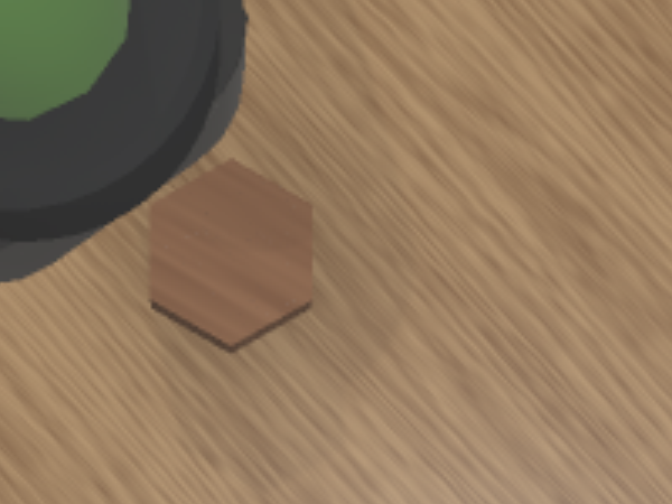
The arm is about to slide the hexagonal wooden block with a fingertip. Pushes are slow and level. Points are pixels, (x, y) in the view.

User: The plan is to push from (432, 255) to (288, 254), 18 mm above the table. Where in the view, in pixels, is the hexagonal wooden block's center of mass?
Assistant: (231, 257)

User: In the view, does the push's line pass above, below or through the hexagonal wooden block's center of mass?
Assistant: Through it

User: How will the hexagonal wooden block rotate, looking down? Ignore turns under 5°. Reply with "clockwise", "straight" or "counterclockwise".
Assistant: straight
